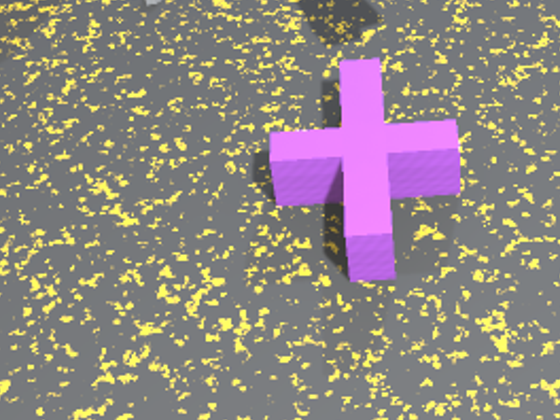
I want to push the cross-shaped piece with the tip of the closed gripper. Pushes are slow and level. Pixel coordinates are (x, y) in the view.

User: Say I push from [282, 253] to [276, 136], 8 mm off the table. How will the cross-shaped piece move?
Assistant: It slides, and turns clockwise by about 45° (seen from above).
